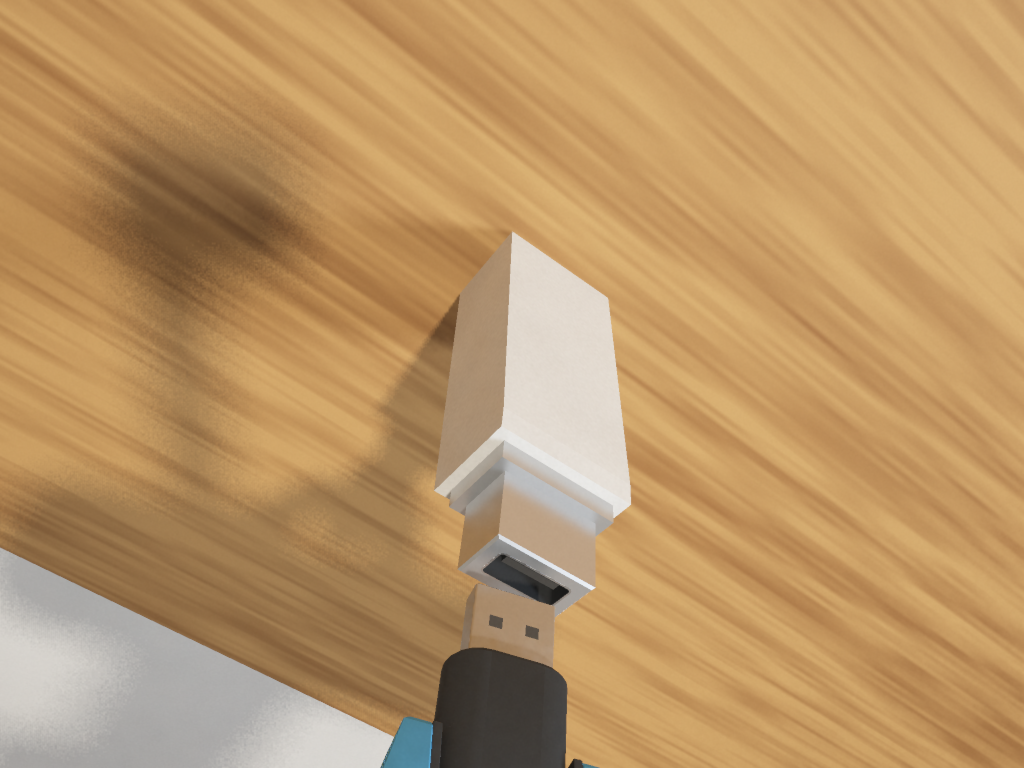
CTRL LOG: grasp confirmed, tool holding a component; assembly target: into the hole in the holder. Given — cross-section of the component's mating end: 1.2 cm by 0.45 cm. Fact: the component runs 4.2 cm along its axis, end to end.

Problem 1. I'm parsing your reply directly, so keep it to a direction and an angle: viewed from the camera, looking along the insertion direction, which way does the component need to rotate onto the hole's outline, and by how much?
clockwise 16°

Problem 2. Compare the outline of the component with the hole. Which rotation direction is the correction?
Clockwise

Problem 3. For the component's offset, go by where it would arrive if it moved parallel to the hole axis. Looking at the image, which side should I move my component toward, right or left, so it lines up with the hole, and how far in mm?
Right, 2.0 mm
